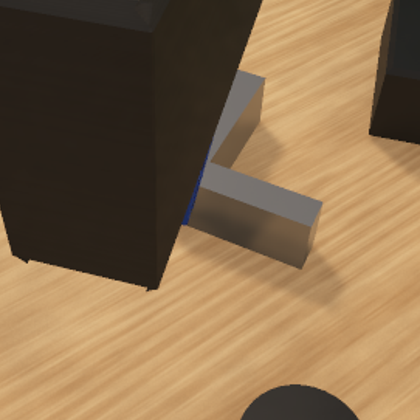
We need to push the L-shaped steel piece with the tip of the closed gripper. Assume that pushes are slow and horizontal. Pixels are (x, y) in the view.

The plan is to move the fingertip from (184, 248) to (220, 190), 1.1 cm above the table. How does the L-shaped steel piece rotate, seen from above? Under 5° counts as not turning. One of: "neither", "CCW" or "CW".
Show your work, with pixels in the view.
In the view, it goes mostly up.
The center of mass is at (230, 170). Projected to the push's height, it's at (230, 177).
The push's line passes through the center of mass.
Pushing up, through the center of mass, slides it with almost no turn.
Answer: neither
